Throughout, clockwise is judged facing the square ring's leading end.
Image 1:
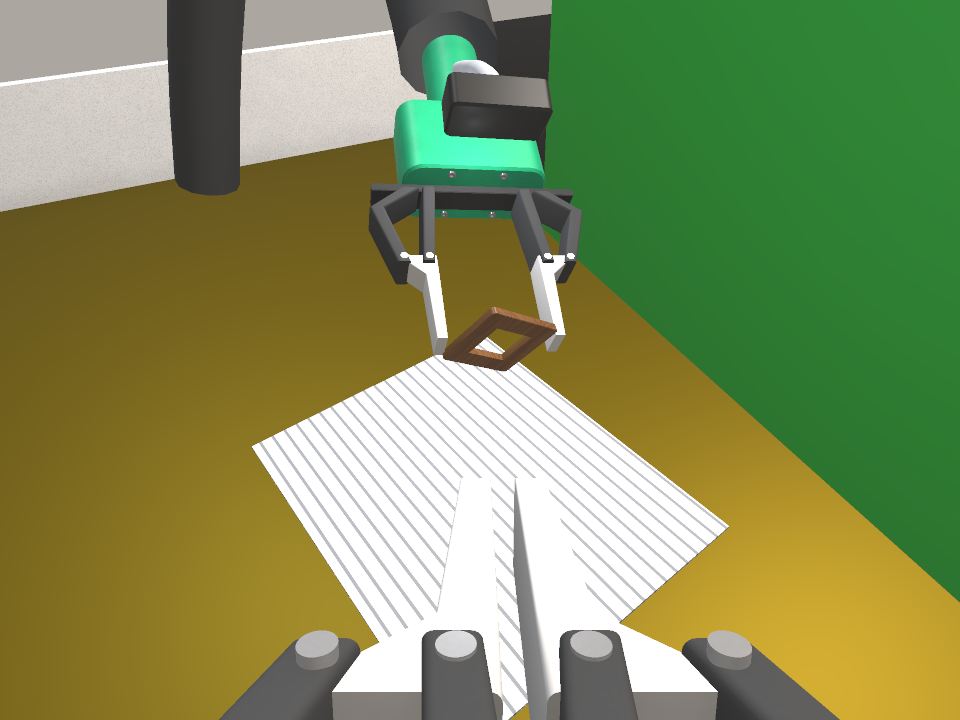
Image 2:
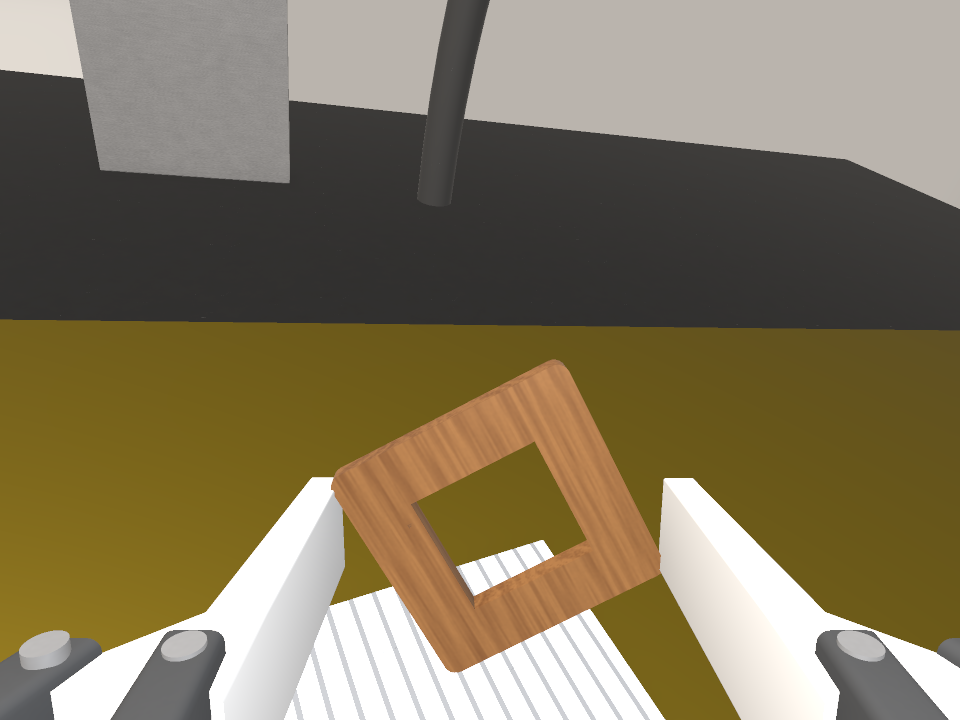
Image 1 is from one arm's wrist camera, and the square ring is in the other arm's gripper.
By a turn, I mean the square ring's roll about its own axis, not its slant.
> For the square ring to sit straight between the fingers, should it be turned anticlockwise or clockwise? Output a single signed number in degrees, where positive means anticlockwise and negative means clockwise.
28
